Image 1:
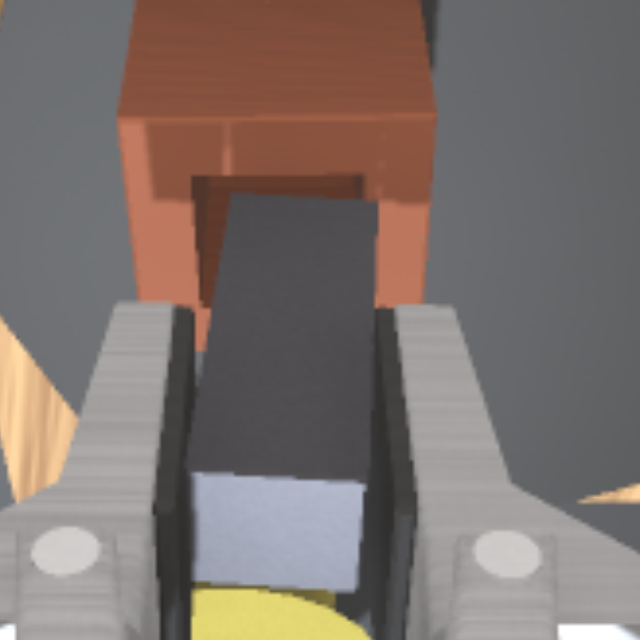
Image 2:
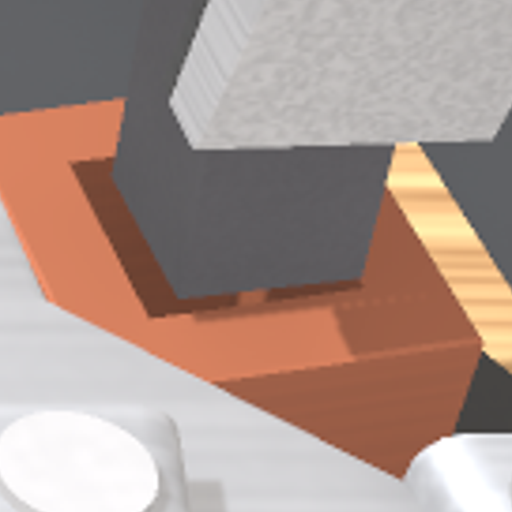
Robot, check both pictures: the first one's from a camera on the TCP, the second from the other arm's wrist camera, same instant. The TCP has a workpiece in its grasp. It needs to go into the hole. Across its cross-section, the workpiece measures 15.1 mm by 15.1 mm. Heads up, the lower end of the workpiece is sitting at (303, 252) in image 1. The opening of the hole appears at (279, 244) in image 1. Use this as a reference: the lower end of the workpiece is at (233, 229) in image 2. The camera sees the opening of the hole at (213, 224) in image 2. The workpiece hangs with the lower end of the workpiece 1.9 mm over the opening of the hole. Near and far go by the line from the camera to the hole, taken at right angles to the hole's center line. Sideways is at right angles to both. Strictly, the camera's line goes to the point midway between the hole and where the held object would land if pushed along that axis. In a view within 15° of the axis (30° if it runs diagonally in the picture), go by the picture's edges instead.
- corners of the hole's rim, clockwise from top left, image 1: (190, 176), (365, 174), (361, 306), (200, 308)
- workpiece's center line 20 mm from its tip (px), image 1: (290, 382)
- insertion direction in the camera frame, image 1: [0.00, -0.68, 0.73]
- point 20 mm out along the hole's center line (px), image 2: (258, 47)
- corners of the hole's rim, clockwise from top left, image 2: (68, 162), (273, 134), (364, 288), (149, 319)
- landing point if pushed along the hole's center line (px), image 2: (229, 245)
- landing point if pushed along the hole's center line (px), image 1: (303, 241)
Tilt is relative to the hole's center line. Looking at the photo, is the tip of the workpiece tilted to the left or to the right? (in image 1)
To the right.
